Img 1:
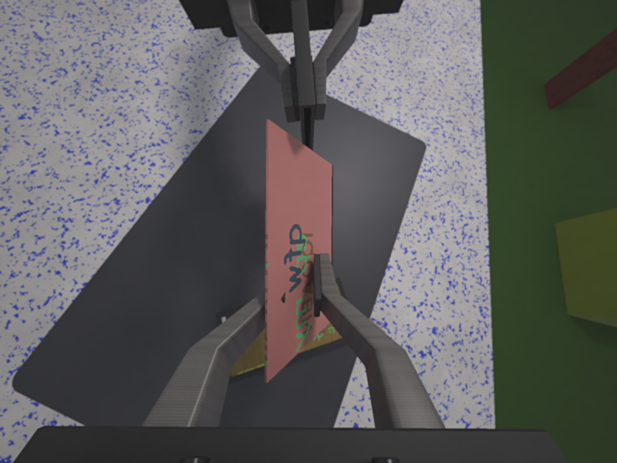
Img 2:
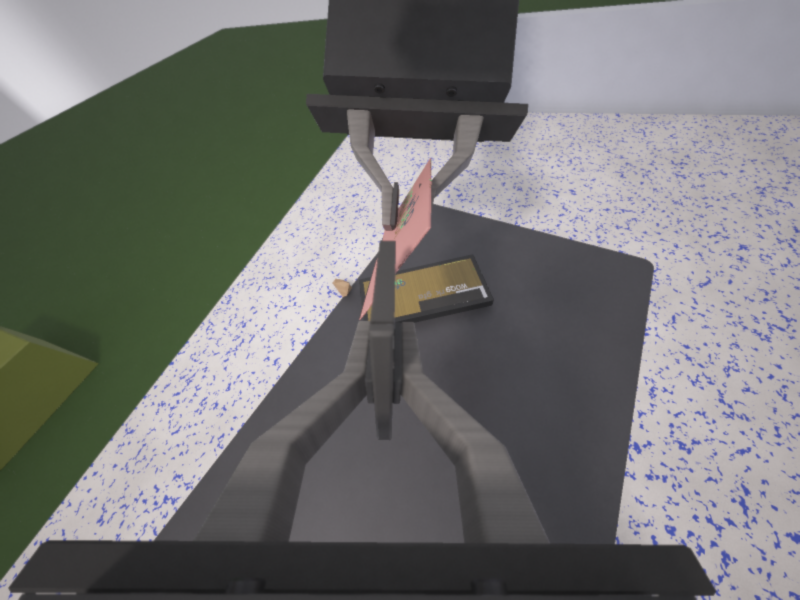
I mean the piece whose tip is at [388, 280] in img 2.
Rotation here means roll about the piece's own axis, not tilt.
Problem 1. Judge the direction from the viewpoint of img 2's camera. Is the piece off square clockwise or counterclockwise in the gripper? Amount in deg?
30° clockwise
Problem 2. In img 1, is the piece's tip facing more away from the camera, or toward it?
Away
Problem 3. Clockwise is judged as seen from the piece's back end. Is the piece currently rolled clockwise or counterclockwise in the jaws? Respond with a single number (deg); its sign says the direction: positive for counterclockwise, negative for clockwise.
30
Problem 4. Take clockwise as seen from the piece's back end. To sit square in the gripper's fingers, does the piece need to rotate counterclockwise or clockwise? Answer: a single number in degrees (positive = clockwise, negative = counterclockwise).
30
